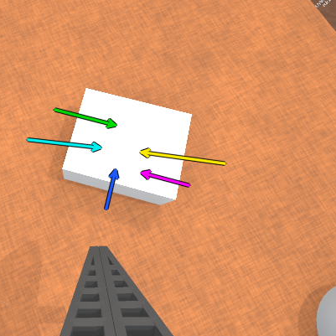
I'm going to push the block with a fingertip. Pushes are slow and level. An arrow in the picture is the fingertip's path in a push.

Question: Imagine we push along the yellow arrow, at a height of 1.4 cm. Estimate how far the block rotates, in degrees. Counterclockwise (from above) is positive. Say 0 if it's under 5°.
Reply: 0
